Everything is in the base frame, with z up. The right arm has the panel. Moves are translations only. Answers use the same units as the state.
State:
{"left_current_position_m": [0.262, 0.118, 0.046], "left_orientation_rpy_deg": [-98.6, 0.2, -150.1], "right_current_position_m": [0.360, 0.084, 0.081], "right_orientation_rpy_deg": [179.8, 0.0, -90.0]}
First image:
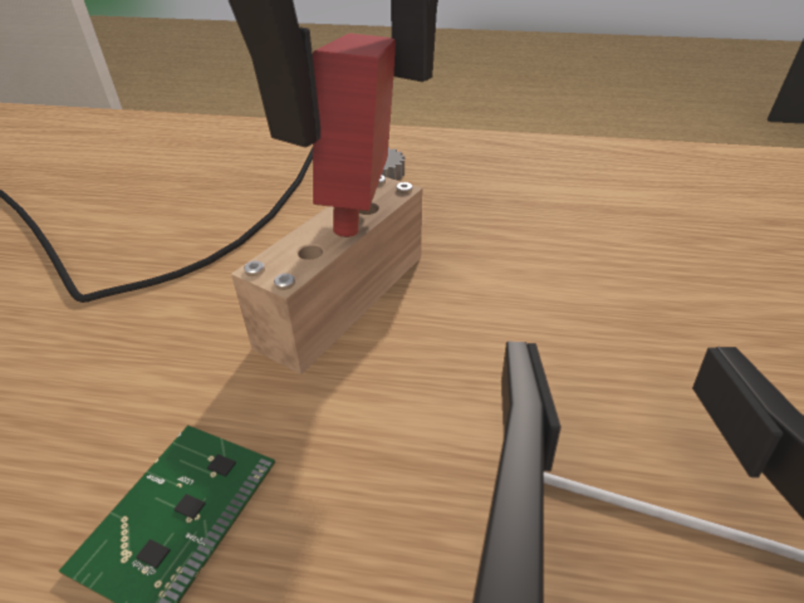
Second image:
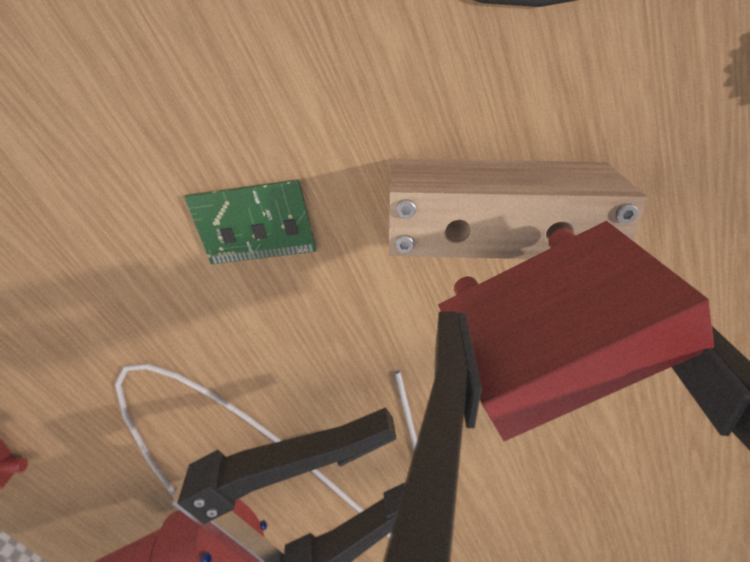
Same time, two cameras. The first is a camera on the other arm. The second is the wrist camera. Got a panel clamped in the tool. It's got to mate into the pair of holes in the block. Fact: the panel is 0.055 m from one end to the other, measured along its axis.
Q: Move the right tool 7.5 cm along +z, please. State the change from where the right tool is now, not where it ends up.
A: [0.000, 0.000, 0.075]
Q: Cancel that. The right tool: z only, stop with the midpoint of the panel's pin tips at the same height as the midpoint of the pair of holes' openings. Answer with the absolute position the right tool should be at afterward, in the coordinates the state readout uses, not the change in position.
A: [0.360, 0.084, 0.072]
